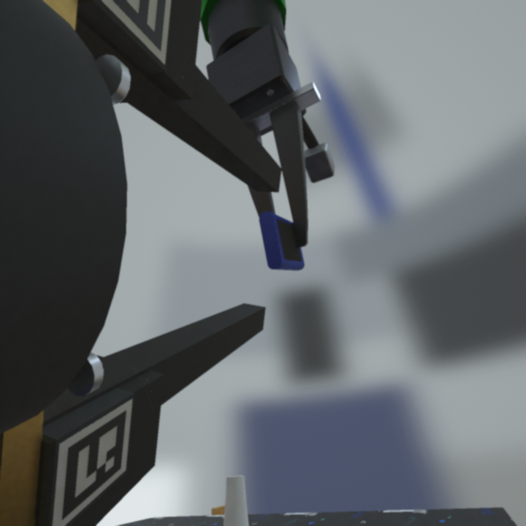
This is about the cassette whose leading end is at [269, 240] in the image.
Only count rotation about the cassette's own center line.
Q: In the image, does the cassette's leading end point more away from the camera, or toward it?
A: Toward
